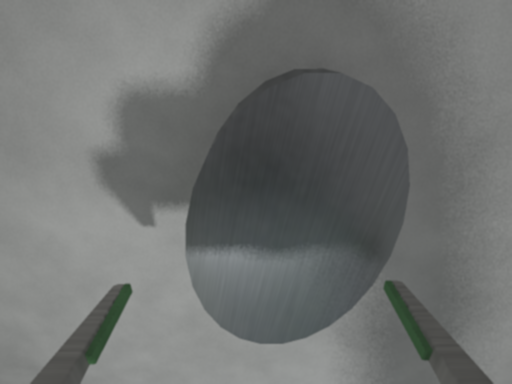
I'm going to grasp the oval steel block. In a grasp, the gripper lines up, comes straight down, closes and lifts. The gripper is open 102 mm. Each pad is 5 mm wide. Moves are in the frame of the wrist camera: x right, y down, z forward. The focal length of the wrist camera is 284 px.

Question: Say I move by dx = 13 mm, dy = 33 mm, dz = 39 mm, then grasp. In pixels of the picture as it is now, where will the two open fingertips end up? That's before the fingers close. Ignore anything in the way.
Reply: (188, 324) and (375, 322)

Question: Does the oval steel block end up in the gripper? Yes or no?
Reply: No
